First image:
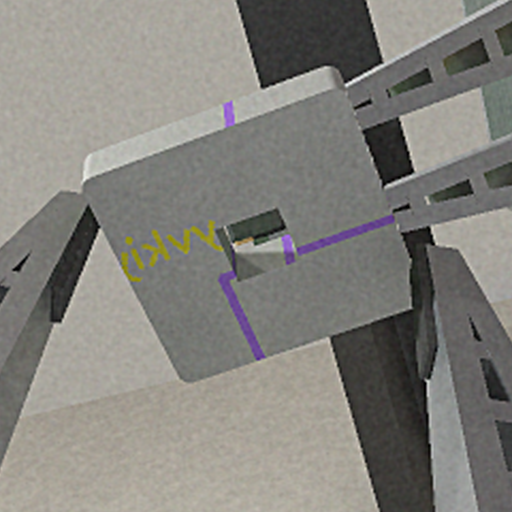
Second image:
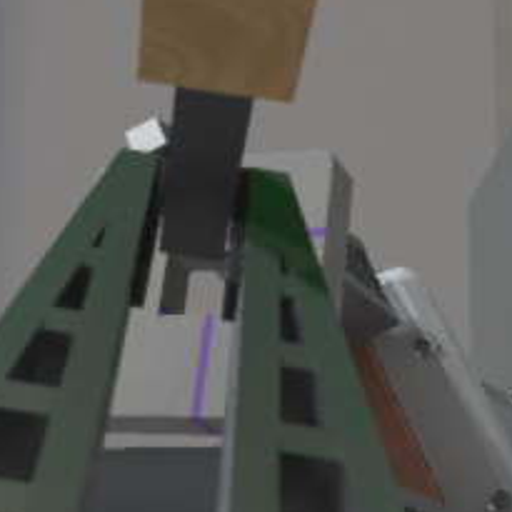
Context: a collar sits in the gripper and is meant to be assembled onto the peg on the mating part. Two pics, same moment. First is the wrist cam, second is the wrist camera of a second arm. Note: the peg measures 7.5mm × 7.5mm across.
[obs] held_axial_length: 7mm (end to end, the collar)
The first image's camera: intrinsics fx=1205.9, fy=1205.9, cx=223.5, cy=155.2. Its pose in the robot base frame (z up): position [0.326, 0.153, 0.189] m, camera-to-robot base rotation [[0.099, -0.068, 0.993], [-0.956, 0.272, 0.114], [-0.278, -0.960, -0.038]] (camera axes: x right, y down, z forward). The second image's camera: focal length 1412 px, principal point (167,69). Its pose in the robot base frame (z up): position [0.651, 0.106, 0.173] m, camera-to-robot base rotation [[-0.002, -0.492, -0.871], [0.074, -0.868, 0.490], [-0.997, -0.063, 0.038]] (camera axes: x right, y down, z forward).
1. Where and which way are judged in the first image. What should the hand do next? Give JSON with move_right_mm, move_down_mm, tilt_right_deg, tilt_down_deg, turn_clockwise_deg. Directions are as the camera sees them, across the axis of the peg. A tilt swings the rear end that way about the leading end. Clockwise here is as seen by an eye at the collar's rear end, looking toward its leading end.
{"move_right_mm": -1.5, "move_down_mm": -0.2, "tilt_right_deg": -6, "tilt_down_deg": -28, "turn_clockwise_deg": 1}

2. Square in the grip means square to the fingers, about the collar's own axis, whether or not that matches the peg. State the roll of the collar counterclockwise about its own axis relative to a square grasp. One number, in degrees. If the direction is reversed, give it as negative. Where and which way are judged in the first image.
28

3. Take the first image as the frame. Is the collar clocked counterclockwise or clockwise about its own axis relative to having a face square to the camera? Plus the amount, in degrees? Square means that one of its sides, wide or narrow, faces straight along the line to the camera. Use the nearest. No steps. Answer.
Counterclockwise, 14 deg

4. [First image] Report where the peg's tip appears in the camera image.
(247,210)

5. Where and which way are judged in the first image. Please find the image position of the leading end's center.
(254,217)

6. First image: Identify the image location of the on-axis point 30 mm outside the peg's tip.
(234,225)

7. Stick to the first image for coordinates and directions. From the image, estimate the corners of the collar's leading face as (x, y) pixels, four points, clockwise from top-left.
(80,155), (335,61), (416,274), (182,354)

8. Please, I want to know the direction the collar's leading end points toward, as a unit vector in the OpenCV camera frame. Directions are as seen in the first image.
[-0.05, -0.48, 0.88]

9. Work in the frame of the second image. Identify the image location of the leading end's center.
(192,282)

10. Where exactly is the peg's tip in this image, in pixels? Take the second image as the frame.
(194,231)

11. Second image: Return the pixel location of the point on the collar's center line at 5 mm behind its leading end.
(209,296)

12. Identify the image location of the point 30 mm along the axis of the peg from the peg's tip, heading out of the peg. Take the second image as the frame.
(180,325)

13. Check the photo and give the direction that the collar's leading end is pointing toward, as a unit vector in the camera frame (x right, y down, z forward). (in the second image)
[-0.44, -0.48, -0.76]

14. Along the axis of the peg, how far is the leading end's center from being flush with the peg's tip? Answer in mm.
11.8 mm

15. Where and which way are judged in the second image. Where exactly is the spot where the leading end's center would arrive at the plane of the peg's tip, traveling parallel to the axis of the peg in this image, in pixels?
(199,242)

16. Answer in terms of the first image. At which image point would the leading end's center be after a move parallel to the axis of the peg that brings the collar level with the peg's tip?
(258,212)
